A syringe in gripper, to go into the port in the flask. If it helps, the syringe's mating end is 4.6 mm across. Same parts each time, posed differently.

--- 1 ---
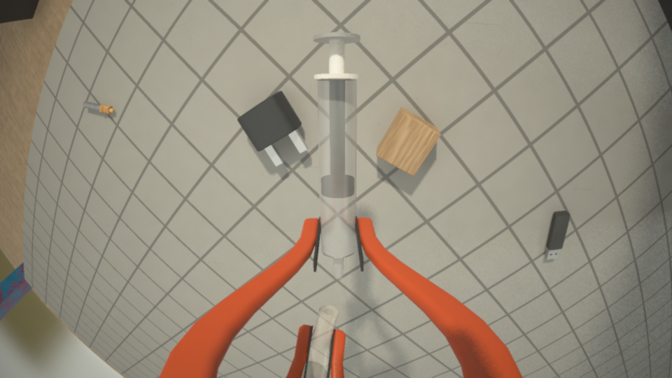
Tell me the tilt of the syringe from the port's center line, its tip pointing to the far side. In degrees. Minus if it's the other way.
-2
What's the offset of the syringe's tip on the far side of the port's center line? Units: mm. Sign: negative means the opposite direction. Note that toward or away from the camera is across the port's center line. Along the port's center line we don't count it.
-1.9
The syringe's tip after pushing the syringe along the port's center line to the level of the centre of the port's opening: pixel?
(328,314)

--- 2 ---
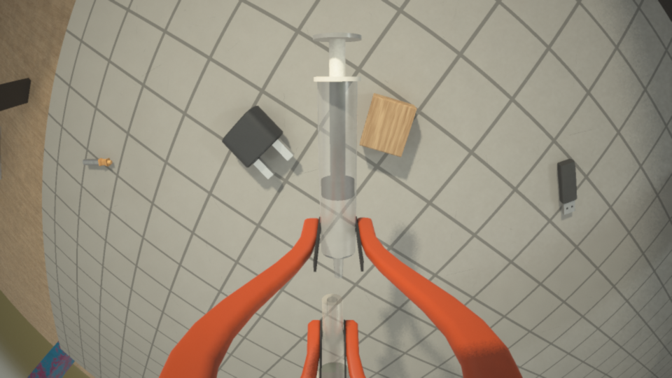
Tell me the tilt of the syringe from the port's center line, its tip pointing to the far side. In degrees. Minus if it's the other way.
4
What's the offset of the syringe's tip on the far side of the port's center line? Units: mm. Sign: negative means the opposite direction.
-0.1
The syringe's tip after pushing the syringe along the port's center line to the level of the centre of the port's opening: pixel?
(338,299)
